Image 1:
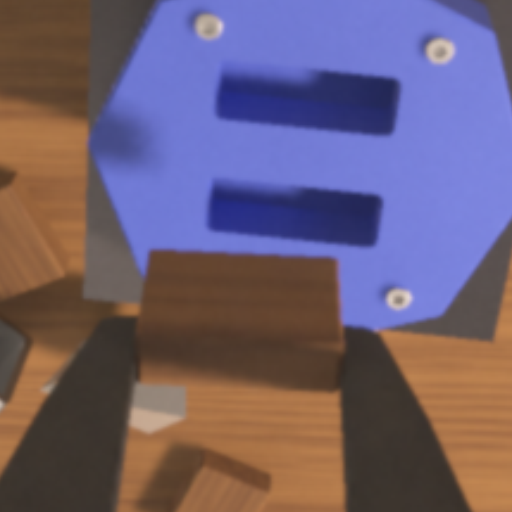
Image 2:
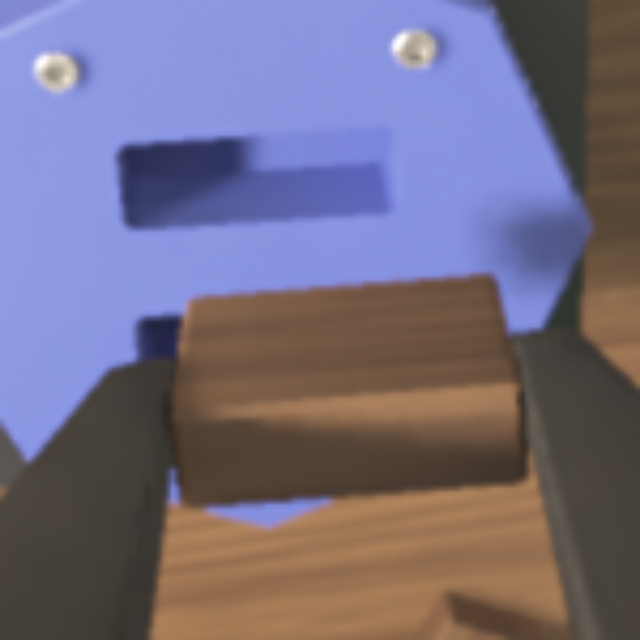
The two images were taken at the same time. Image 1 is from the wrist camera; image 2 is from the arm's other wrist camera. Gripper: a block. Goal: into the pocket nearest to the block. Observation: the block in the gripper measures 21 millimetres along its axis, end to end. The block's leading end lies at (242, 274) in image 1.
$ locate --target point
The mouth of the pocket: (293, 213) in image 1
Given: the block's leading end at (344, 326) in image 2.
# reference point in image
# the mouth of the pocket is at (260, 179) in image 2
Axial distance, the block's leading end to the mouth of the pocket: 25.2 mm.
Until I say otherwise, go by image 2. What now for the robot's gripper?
Swing the block's rear end 2.8 degrees to the right and 5.9 degrees away from the viewer, pivoting on its leading end. Twist it 2.3 degrees clockwise, as seen from its rear end. Move the block 6.8 mm to the left and 2.3 mm toward the viewer. Then push it straight in.
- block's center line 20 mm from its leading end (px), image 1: (238, 361)
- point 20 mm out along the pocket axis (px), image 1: (288, 273)
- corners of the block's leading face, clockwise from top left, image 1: (153, 249), (333, 257), (329, 298), (153, 290)
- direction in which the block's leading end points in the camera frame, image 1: [0.02, -0.57, 0.82]
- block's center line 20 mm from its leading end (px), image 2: (349, 444)
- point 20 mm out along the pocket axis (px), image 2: (266, 281)
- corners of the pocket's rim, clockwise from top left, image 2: (114, 144), (399, 125), (401, 213), (123, 232)
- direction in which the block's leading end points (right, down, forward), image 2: [0.00, -0.29, 0.96]
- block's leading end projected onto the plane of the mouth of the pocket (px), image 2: (326, 192)
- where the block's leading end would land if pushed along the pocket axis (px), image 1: (253, 197)
